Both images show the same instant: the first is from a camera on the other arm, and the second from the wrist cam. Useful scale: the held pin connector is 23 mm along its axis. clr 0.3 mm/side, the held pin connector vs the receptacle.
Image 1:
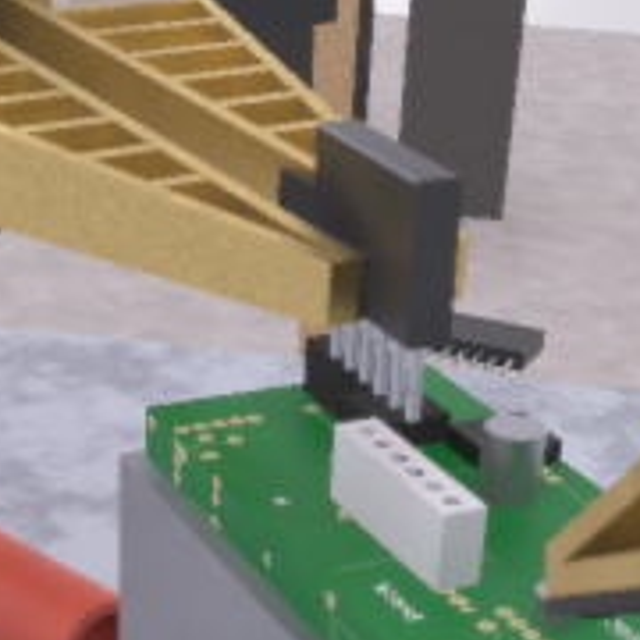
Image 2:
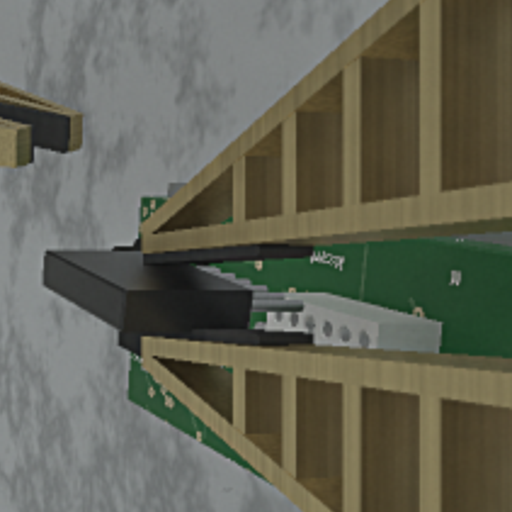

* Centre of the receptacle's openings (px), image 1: [408, 463]
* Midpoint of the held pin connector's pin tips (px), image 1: [373, 385]
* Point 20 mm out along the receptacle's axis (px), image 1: [425, 272]
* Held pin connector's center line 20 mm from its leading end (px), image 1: [384, 180]
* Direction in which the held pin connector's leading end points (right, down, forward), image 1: [-0.03, 0.86, 0.51]
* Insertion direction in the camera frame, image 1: [-0.05, 0.85, 0.53]
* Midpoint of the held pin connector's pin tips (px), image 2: [256, 288]
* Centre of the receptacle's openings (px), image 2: [317, 326]
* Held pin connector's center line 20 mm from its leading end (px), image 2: [102, 287]
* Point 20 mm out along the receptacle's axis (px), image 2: [169, 328]
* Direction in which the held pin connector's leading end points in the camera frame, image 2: [0.94, 0.00, 0.33]
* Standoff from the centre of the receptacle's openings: 9 mm
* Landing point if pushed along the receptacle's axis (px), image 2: [322, 288]
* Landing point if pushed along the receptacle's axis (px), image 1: [366, 470]

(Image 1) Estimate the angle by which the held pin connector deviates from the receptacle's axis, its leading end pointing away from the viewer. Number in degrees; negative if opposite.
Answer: -1.4

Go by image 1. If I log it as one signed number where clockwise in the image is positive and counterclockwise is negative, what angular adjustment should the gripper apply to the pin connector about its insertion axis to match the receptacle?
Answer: -4.2°

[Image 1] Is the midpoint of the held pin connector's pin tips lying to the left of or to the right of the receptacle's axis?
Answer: Left

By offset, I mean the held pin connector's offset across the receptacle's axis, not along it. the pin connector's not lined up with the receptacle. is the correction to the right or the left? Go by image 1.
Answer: to the right

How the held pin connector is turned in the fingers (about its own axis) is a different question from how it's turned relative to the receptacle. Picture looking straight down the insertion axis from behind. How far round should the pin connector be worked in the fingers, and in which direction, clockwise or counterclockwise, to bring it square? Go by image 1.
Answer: 13.0° counterclockwise

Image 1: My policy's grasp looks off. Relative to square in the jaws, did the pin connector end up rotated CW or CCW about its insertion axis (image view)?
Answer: CW

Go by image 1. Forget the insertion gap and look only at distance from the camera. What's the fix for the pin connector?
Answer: Move it away from the camera.

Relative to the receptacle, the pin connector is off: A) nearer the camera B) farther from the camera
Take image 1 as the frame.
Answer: A

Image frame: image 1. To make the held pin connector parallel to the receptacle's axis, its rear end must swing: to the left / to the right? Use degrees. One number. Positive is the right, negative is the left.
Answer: 1.2

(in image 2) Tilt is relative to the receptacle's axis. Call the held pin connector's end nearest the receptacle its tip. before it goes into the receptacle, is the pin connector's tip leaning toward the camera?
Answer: no

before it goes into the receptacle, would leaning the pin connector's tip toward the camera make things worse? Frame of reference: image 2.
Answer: no
